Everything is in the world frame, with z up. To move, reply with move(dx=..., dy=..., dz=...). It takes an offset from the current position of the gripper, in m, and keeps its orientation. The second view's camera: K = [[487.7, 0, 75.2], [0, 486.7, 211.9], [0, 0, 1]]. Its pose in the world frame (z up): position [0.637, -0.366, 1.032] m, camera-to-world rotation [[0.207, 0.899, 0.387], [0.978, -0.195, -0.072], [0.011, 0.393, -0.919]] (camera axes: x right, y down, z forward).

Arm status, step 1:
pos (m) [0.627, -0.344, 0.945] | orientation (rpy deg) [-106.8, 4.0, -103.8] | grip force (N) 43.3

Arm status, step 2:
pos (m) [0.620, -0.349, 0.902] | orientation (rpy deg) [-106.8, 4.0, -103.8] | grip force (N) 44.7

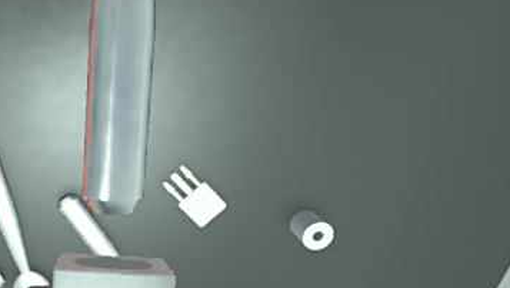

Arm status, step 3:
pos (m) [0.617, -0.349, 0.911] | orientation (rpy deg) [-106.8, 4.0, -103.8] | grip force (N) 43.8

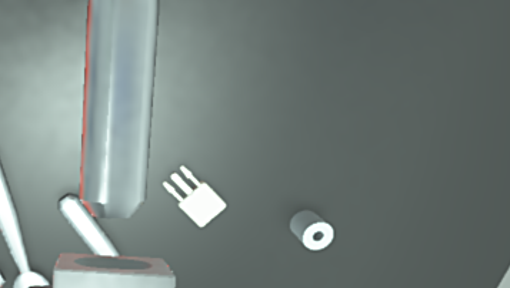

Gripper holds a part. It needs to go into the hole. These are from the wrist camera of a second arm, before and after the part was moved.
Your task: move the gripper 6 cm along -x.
move(dx=-0.060, dy=0.000, dz=0.000)
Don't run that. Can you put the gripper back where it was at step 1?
move(dx=0.010, dy=0.005, dz=0.034)
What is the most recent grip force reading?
43.8 N
